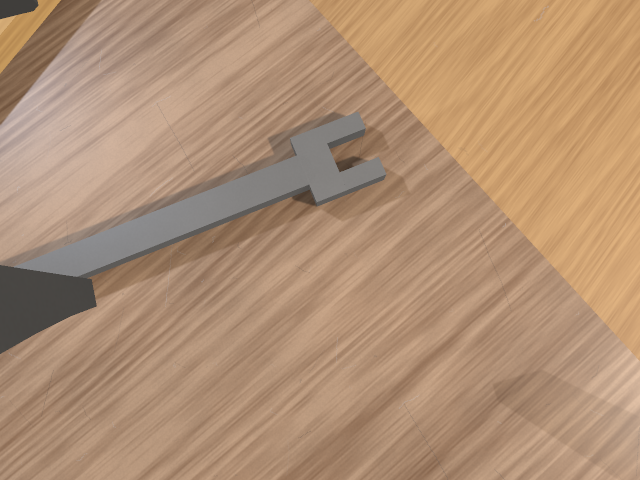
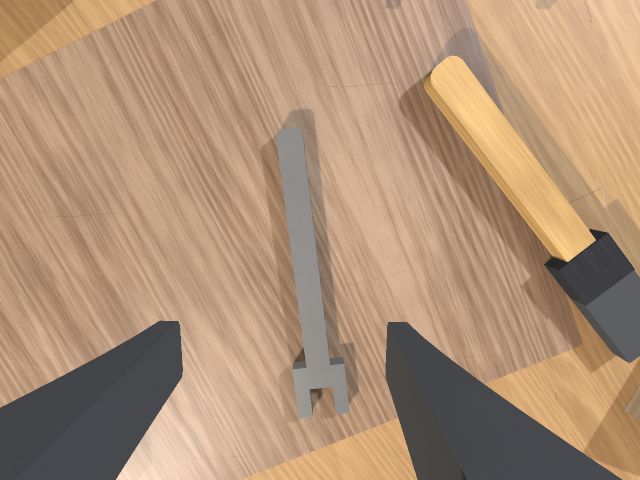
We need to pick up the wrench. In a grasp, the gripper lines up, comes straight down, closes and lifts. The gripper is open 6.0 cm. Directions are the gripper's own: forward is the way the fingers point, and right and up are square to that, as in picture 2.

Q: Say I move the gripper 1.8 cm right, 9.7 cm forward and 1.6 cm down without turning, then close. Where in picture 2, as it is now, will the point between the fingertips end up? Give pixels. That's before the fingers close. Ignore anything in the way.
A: [333, 294]

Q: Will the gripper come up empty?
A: No

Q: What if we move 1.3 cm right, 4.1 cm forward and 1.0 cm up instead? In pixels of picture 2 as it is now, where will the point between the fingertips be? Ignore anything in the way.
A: [326, 276]

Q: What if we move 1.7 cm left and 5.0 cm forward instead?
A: [255, 293]

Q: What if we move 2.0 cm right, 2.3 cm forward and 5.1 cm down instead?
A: [344, 444]

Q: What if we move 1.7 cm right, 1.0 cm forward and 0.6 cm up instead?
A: [339, 314]

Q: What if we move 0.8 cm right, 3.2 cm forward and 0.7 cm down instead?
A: [313, 325]

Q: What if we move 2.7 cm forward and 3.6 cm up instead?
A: [290, 215]

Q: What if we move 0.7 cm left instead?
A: [259, 348]
